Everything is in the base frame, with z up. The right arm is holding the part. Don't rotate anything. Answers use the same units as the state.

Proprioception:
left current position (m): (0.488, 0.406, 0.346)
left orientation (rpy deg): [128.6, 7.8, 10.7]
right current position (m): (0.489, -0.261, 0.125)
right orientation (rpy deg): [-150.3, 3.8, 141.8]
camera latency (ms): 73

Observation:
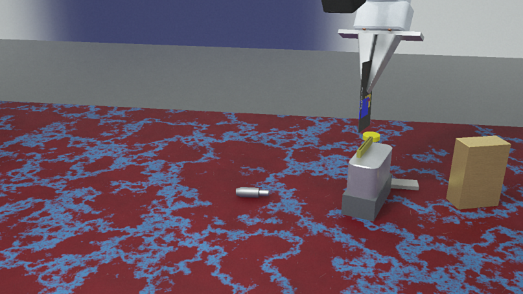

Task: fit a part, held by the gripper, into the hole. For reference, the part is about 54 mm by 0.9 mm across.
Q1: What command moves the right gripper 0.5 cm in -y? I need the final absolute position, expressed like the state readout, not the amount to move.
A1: (0.489, -0.266, 0.125)
